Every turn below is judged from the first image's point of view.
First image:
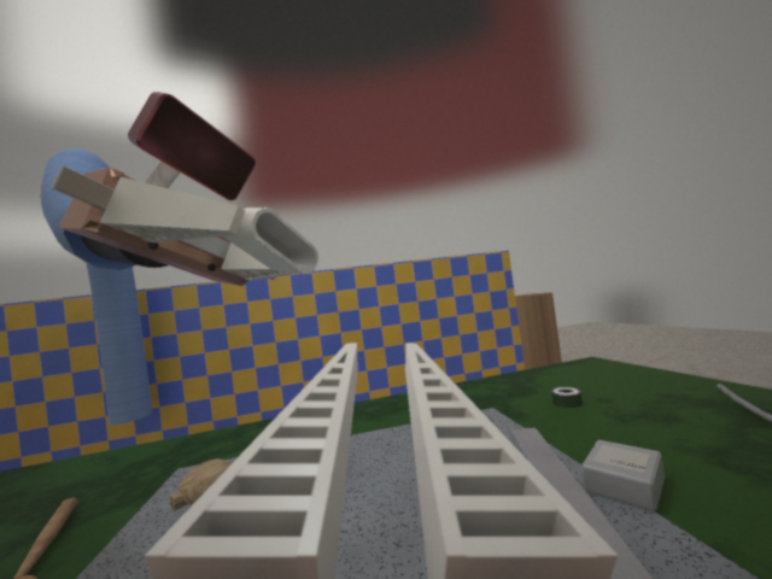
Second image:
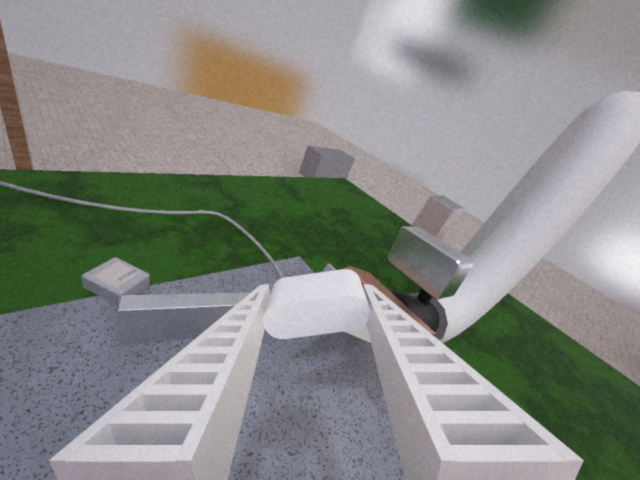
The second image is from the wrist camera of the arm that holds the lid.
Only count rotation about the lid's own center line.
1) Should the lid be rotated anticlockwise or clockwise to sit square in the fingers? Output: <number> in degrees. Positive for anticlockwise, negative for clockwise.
8.9
